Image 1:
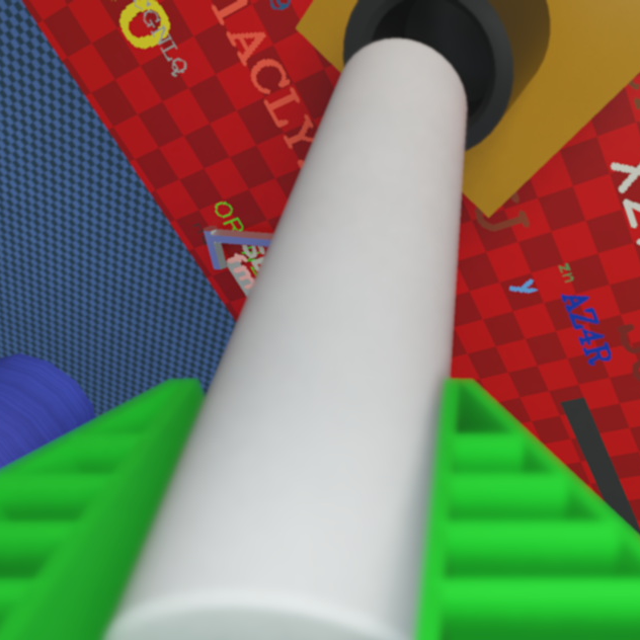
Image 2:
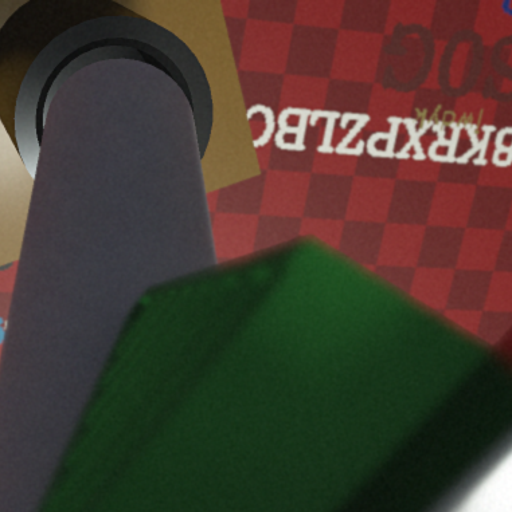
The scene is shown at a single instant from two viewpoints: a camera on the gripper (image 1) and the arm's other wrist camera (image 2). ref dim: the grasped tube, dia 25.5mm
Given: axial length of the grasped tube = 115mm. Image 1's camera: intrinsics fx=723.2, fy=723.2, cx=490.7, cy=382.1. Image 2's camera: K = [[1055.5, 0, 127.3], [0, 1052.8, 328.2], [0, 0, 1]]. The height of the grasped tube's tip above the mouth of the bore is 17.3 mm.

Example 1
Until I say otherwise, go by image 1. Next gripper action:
Tilt the grasped tube's tail end 12.8° left and 6.9° up in the image, pivoting on its tip. Move the grasped tube 3.5 mm up in the image. Then slide it straight in.
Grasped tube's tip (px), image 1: [401, 107]
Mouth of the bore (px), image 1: [426, 68]
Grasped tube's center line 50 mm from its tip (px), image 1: [370, 244]
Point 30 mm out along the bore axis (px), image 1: [377, 106]
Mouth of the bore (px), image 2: [115, 120]
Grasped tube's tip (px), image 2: [120, 132]
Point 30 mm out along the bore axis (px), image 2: [155, 159]
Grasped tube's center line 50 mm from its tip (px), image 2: [118, 268]
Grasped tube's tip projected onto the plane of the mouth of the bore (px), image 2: [99, 111]
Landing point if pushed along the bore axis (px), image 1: [427, 85]
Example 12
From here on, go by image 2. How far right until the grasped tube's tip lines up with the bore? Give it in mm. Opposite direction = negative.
3.0
